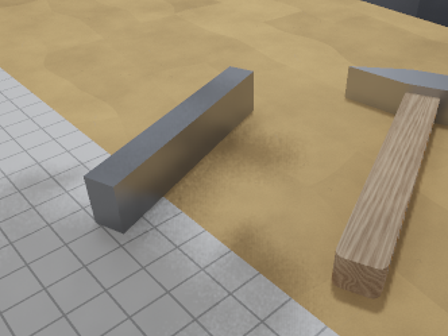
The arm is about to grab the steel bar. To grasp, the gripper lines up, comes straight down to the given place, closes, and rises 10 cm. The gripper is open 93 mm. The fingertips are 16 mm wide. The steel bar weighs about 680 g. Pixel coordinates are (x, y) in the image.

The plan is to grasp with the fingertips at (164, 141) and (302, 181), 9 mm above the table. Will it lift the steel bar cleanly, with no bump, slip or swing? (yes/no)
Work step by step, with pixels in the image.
Way in: clear.
The fingers overlap it by 21 mm from their tips.
Width at the pads: 18 mm
Once gripped, the pads press on it head-on.
Weight: about 680 g
Center of mass: (185, 136), 3 mm horizontally from the middle of where it's gripped
The pads can hold that.
Answer: yes
